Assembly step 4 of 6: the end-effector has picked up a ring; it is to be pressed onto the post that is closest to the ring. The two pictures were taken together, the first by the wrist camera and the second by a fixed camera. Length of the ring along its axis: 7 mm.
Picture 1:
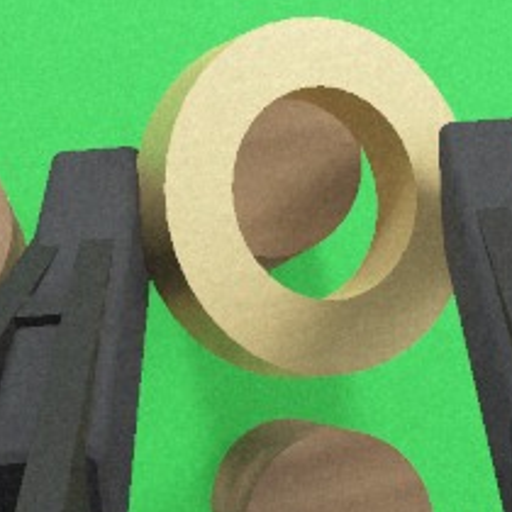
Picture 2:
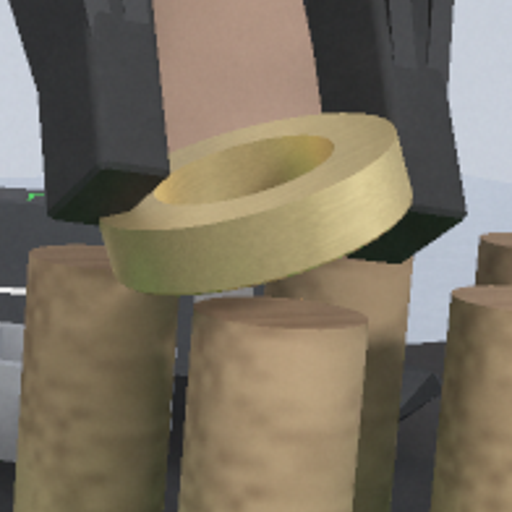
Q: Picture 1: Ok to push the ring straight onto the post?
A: No. Tilt the ring's tail end 22° left, pivoting on its leading end. Shift the ring 0.8 mm left and 3.9 mm up in the image. Then slide it straight on.
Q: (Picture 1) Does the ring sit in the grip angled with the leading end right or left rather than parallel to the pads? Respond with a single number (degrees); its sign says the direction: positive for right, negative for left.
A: -28
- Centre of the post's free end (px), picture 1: (272, 163)
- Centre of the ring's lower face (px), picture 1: (289, 200)
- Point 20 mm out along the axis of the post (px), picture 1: (298, 133)
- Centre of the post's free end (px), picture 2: (280, 312)
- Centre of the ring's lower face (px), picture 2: (261, 233)
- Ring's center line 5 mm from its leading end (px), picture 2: (247, 185)
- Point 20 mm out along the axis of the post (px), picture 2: (297, 100)
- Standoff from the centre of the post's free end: 6.9 mm
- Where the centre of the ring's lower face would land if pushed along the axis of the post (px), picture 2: (255, 304)
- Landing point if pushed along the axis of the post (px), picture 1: (280, 207)
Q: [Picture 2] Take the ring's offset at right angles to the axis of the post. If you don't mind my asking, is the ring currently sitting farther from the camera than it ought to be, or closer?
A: farther
